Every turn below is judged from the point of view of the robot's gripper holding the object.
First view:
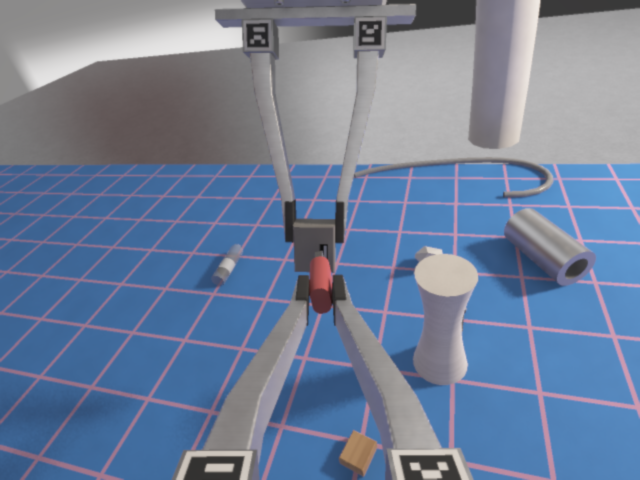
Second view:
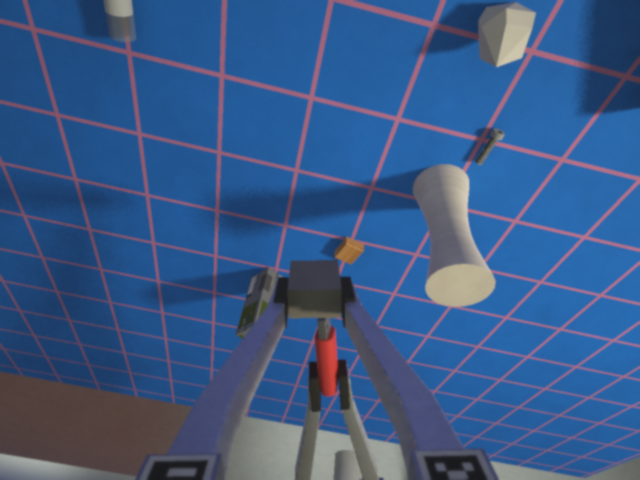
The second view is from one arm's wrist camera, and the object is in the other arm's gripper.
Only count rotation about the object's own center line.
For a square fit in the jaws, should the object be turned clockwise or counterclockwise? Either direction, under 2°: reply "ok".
clockwise
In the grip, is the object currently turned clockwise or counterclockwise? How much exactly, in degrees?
counterclockwise, 12.0°
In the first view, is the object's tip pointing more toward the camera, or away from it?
away
